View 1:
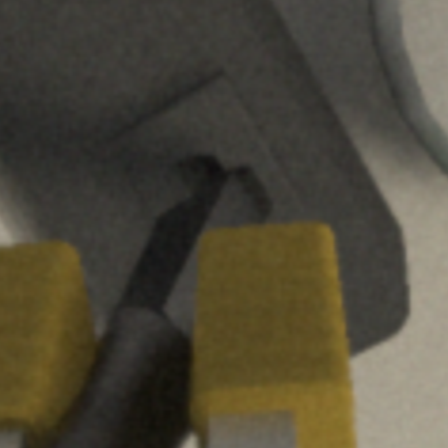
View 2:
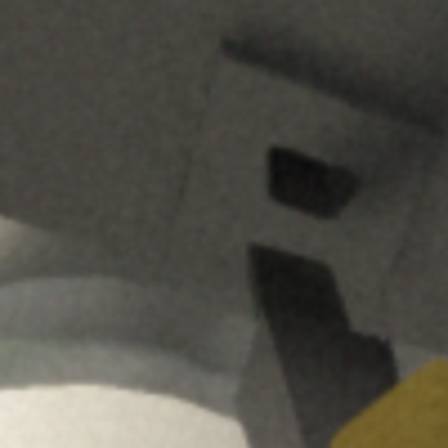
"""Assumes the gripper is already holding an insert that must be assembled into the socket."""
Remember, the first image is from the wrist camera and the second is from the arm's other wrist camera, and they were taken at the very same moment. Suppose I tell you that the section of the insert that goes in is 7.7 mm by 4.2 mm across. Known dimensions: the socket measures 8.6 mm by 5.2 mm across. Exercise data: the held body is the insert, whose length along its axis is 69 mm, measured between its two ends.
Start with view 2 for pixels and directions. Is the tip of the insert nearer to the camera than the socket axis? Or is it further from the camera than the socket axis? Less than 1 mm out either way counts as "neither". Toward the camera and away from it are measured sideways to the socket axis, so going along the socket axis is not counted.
Further
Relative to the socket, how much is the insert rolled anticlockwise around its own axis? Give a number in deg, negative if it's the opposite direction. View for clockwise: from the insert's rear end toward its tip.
1
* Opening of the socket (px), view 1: (209, 184)
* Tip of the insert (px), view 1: (247, 193)
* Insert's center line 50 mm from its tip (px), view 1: (149, 385)
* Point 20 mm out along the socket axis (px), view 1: (187, 252)
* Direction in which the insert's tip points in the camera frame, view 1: [0.08, -0.46, 0.88]
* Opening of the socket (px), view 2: (309, 186)
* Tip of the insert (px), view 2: (283, 272)
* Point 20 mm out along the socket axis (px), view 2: (323, 288)
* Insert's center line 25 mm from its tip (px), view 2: (330, 434)
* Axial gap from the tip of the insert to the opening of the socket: 7.4 mm
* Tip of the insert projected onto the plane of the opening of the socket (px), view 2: (280, 236)
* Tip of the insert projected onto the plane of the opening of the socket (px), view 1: (252, 170)
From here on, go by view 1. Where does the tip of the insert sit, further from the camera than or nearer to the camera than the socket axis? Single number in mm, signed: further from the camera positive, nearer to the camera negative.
-3.3
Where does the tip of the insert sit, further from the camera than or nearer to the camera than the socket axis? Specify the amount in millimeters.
Nearer, 3.3 mm
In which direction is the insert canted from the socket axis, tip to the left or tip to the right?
Right
